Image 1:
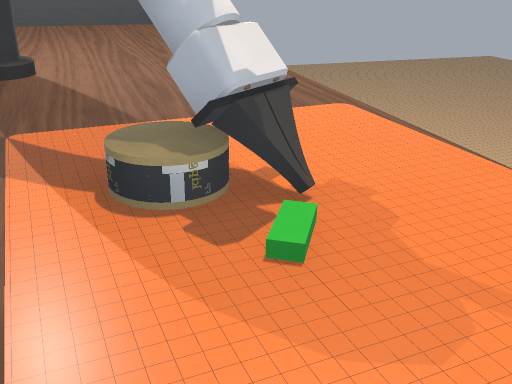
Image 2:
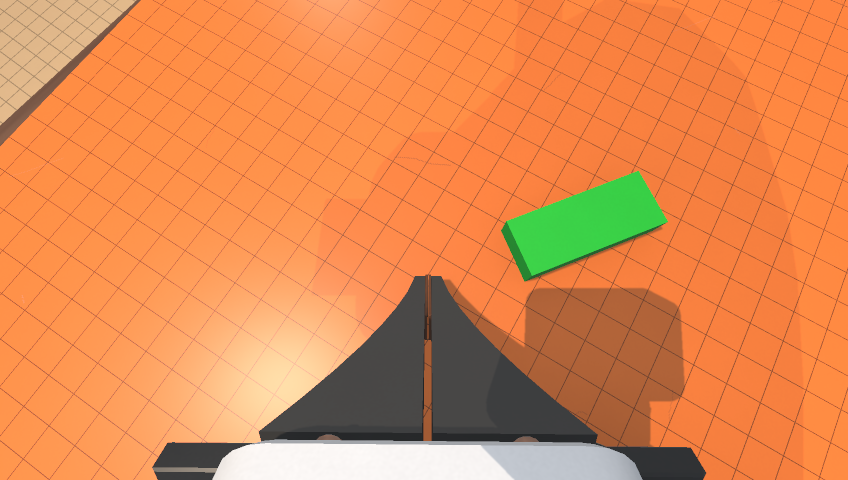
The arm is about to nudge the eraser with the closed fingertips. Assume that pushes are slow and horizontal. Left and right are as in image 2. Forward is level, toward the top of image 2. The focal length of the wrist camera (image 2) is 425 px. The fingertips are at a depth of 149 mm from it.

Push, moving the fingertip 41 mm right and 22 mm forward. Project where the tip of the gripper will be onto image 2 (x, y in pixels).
(541, 226)

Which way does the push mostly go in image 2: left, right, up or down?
right

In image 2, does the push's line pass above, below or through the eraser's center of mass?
Above it

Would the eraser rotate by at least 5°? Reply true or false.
true

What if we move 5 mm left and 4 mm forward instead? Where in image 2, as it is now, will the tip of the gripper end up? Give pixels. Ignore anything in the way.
(414, 274)

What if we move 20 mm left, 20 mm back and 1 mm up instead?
(369, 345)

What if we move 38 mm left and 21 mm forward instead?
(322, 229)
